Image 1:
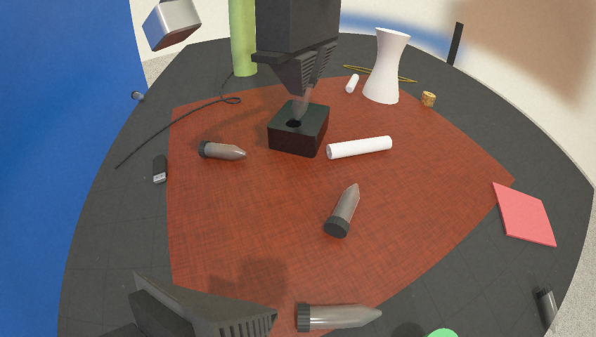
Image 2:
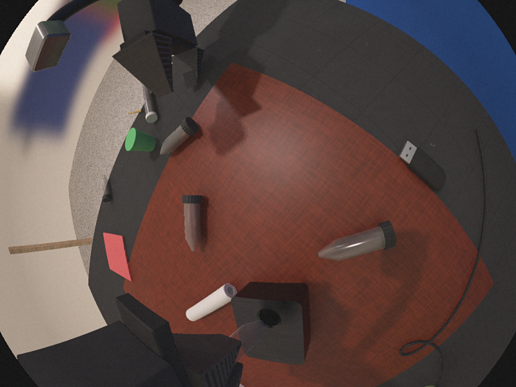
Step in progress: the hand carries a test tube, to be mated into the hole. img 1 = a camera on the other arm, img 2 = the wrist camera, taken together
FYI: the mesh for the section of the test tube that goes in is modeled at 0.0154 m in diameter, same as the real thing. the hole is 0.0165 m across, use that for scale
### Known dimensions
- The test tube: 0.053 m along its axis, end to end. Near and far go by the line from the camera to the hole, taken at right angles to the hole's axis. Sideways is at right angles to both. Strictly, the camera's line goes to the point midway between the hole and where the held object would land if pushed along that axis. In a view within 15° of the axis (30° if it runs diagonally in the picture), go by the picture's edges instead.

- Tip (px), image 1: (296, 119)
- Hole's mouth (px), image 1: (293, 122)
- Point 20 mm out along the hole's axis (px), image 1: (293, 106)
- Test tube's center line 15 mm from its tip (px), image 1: (299, 107)
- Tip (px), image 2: (261, 321)
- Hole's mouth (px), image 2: (268, 318)
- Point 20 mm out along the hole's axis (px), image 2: (257, 335)
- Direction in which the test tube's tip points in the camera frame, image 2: [0.54, -0.06, 0.84]
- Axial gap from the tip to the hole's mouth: 5 mm
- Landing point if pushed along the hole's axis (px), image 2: (264, 317)
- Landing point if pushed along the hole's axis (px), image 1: (296, 123)
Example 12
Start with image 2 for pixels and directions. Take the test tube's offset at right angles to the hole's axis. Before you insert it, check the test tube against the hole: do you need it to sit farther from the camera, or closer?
Closer
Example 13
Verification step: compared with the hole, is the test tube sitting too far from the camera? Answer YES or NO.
YES
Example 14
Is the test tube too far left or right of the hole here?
left
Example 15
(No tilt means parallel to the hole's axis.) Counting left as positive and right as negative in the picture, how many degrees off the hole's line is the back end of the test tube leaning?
7°
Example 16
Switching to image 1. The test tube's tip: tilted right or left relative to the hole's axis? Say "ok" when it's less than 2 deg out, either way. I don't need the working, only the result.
Left
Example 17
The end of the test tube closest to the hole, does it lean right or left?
It leans left.
